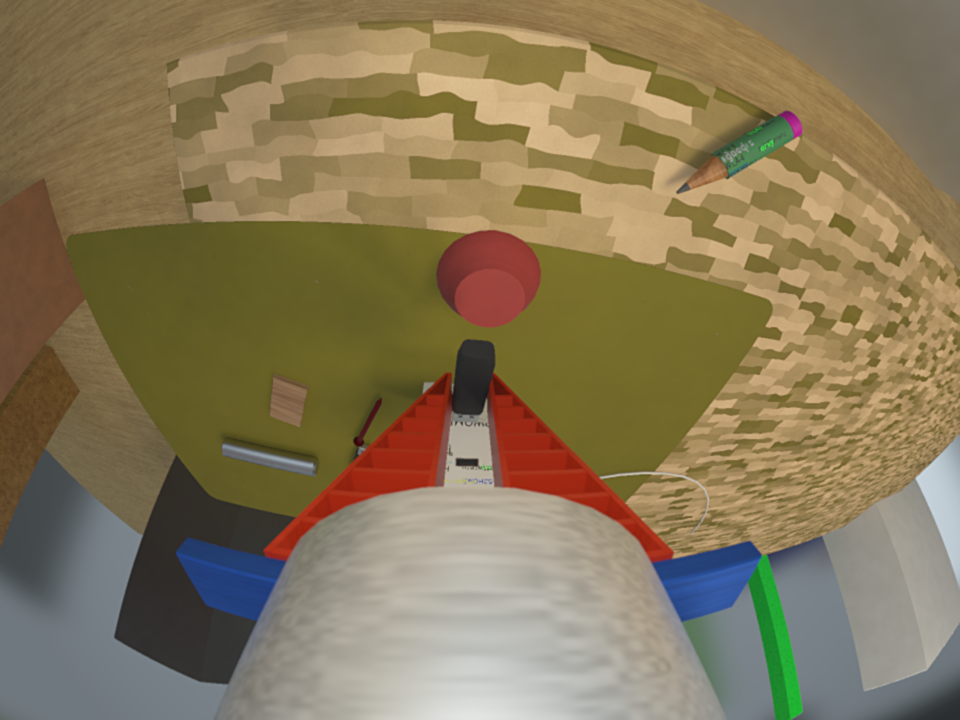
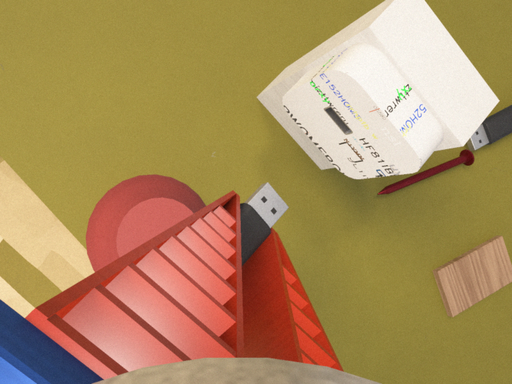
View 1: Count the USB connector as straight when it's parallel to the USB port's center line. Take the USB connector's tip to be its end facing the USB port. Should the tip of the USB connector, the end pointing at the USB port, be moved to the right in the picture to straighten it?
Yes
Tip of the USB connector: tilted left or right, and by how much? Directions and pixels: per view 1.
Left by 4°
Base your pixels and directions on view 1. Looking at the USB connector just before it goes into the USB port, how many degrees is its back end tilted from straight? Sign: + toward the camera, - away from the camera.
+11°
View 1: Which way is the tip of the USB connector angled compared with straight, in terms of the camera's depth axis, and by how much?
Away from the camera, 11°
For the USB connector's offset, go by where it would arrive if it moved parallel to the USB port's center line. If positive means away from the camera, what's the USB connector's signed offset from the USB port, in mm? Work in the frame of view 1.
+2.1 mm
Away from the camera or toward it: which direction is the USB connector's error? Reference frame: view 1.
Away from the camera.
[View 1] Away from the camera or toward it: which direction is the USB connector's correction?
Toward the camera.
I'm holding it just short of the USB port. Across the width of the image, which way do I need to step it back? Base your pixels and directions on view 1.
To the right.
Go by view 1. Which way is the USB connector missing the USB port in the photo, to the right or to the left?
It's missing it to the left.
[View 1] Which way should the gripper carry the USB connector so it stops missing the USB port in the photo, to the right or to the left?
It should carry it to the right.
